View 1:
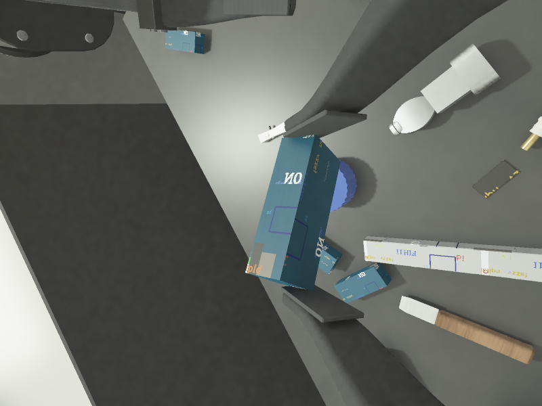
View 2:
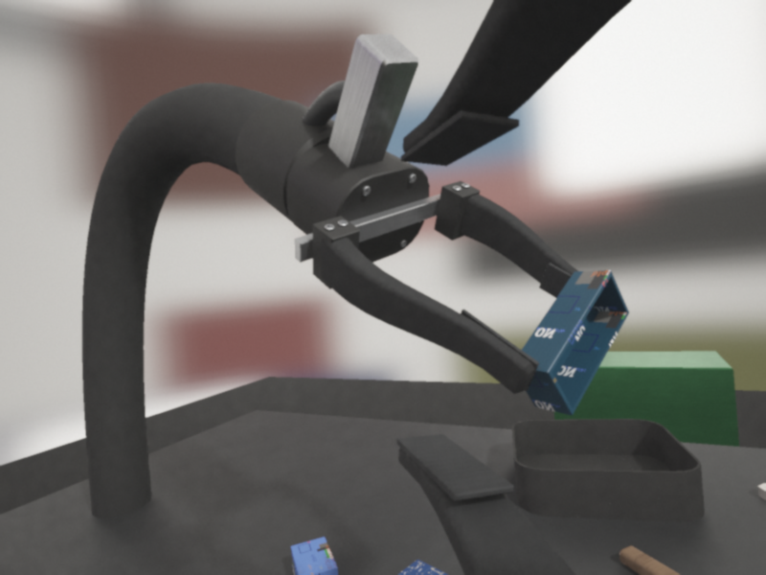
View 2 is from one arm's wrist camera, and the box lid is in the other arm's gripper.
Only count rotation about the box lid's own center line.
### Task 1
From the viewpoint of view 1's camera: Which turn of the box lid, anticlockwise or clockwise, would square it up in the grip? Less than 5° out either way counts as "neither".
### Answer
Anticlockwise
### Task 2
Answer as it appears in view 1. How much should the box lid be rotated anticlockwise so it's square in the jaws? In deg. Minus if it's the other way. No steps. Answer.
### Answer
21
